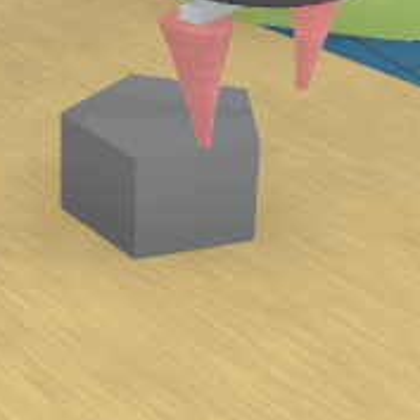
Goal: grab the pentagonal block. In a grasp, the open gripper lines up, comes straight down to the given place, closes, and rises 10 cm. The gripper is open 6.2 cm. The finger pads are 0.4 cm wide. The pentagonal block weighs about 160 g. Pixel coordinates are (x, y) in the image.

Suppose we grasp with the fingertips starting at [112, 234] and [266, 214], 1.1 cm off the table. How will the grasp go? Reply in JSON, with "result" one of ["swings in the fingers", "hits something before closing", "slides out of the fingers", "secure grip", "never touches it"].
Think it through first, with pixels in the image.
Way in: clear.
The fingers overlap it by 3.2 cm from their tips.
Width at the pads: 5.3 cm
Once gripped, the pads press on it about 20° from head-on.
Weight: about 160 g
Center of mass: [165, 162], 3.4 cm horizontally from the middle of where it's gripped
The pads can hold that.
Answer: {"result": "secure grip"}
